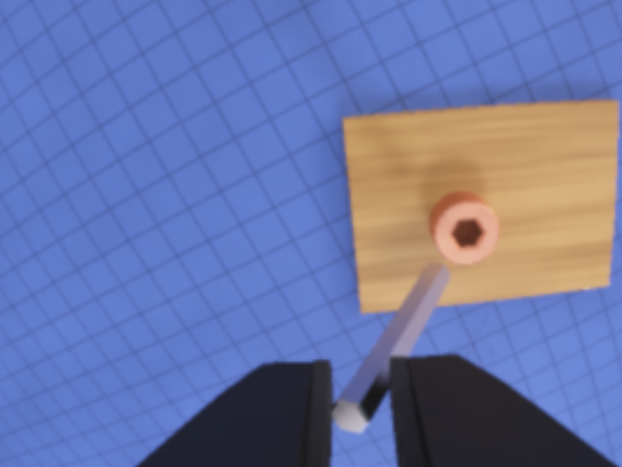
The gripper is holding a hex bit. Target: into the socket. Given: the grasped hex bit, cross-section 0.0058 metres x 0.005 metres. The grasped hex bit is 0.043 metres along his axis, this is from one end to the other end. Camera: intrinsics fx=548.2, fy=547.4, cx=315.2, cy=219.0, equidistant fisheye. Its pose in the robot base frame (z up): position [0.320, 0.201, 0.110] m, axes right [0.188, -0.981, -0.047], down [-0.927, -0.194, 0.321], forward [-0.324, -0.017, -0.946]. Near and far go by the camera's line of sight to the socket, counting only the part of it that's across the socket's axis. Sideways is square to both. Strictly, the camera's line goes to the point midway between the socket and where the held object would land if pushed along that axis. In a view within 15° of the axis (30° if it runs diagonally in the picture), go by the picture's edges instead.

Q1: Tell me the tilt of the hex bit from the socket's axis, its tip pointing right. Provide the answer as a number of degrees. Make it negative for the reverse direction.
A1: 22

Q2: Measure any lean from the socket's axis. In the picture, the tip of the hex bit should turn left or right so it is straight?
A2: left

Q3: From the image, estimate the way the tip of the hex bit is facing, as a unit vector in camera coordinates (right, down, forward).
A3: [0.44, -0.34, 0.83]

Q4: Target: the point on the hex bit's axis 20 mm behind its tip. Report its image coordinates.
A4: (405, 327)

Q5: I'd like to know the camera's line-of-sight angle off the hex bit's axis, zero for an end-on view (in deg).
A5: 30

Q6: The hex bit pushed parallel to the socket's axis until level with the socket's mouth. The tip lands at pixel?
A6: (431, 258)

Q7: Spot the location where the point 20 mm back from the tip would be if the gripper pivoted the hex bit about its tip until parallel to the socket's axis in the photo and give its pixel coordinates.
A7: (456, 326)

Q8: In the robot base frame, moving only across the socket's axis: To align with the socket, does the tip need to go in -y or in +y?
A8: -y

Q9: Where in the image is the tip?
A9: (436, 273)

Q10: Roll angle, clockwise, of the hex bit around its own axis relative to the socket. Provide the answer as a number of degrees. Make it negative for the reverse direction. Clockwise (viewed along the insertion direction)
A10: 2

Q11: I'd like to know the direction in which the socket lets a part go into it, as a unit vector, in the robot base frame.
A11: [0.00, 0.00, -1.00]

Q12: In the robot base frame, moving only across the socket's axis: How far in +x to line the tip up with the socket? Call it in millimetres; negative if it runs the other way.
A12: 6

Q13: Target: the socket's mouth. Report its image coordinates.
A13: (467, 234)
